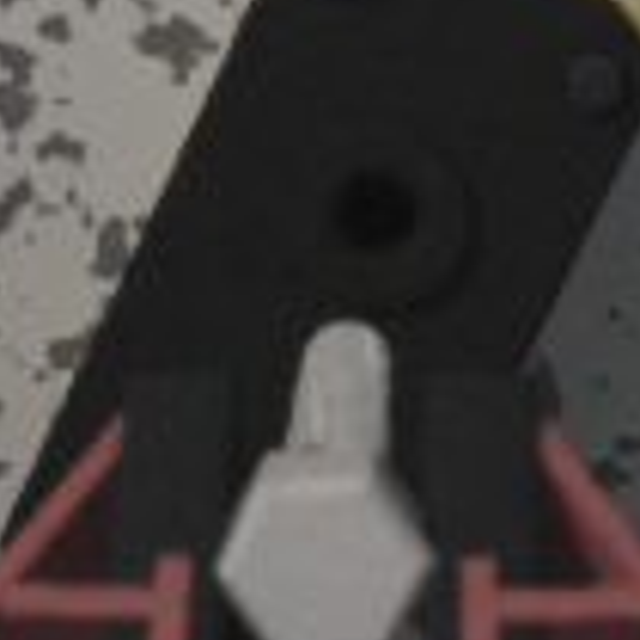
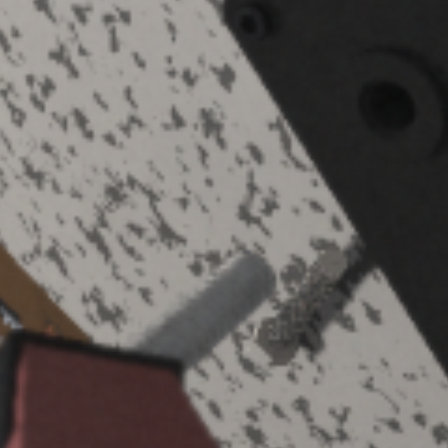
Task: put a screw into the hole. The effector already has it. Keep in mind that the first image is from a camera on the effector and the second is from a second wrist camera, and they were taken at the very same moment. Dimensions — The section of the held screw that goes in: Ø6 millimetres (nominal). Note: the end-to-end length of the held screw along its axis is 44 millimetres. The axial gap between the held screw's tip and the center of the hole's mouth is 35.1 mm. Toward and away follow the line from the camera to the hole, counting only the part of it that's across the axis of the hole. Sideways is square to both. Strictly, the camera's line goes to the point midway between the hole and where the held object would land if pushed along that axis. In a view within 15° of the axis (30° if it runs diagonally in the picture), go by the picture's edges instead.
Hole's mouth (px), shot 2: (388, 109)
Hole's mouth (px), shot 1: (377, 219)
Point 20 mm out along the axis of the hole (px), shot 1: (363, 266)
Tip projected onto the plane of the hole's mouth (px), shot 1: (374, 261)

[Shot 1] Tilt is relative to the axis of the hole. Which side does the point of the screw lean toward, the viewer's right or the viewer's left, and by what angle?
The viewer's left, 2°

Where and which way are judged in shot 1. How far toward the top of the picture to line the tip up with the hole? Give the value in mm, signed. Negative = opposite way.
3.6

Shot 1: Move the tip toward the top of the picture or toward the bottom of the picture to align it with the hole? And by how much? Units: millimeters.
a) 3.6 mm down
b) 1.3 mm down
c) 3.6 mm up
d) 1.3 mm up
c
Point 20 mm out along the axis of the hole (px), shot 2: (304, 184)
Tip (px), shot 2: (253, 273)
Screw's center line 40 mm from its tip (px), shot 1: (326, 549)
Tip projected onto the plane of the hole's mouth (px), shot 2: (410, 129)
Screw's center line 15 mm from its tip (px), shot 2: (169, 346)
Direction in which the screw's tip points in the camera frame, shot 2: [0.61, -0.29, 0.74]
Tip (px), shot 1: (347, 362)

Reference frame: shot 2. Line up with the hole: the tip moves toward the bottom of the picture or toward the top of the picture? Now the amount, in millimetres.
Up, 3.6 mm

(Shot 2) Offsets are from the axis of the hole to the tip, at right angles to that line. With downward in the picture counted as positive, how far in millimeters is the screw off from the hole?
+3.6 mm
